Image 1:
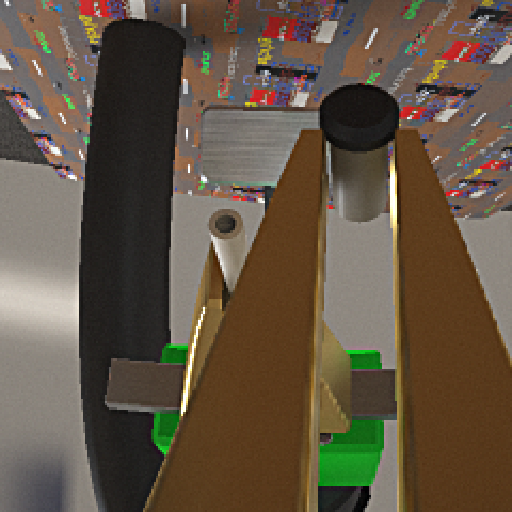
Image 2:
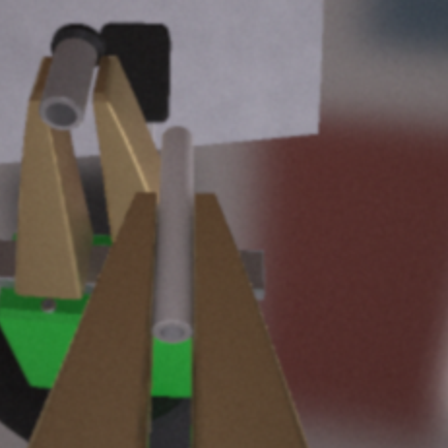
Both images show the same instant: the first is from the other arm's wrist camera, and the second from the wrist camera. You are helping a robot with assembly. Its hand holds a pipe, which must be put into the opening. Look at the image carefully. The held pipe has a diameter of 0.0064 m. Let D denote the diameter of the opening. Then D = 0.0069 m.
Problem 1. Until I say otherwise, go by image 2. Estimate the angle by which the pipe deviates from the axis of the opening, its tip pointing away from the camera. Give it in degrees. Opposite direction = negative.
+7
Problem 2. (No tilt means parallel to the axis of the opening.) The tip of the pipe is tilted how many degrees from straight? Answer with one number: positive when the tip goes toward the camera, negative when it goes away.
-7°
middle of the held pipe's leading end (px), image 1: (225, 223)
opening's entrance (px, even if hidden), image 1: (359, 201)
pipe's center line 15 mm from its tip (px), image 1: (234, 258)
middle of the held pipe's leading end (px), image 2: (177, 138)
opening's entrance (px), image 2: (60, 115)
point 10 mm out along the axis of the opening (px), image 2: (52, 150)
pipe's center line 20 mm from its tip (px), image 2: (175, 208)
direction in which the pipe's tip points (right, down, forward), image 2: [0.04, -0.61, 0.79]
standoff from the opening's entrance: 2 mm
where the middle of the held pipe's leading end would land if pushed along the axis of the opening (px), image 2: (177, 131)
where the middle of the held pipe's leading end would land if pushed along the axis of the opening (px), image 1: (223, 217)
